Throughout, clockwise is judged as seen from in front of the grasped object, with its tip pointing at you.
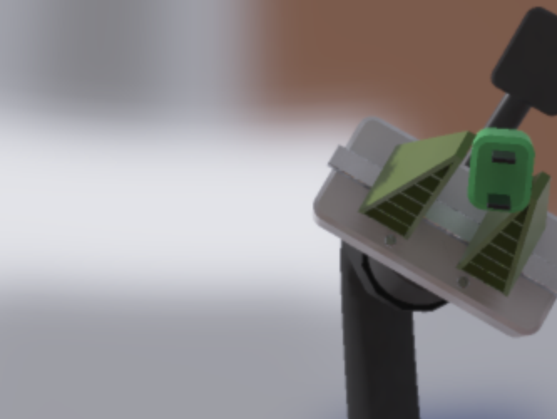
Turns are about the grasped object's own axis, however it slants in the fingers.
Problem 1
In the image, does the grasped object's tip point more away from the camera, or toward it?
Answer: Toward
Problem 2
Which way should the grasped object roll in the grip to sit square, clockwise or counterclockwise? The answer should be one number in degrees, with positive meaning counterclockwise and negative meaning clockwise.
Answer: -24.7
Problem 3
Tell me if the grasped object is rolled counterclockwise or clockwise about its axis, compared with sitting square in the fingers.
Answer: Counterclockwise
